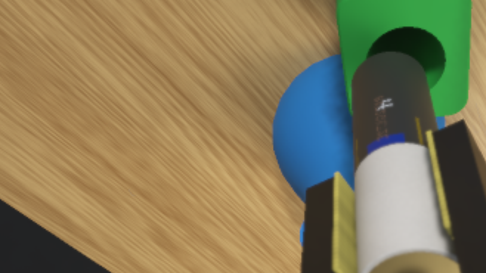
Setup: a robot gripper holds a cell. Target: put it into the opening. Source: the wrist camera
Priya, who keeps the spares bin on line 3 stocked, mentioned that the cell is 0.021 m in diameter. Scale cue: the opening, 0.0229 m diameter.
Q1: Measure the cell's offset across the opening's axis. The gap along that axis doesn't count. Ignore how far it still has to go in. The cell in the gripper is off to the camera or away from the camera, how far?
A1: Away from the camera, 1 mm.
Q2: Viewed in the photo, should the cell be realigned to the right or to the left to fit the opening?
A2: Right
